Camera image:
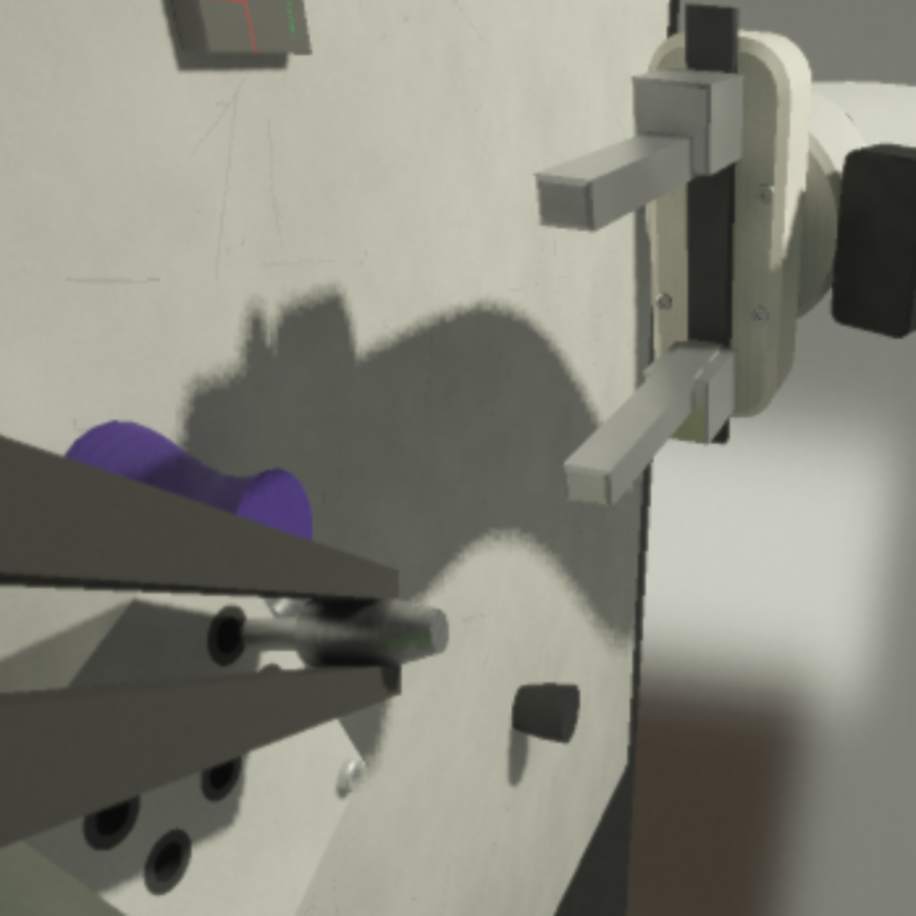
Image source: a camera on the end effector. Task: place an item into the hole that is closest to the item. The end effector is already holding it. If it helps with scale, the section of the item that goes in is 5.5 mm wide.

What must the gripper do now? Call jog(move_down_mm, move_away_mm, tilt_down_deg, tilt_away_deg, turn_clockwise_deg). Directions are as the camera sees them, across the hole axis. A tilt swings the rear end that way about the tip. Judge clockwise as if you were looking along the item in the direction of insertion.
jog(0.5, -4.1, 9, 1, 0)
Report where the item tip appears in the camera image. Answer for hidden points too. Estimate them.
[247, 635]
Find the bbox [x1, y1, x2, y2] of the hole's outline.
[215, 616, 240, 654]
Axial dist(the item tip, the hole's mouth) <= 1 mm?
yes
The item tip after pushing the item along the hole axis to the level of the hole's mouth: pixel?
[245, 634]
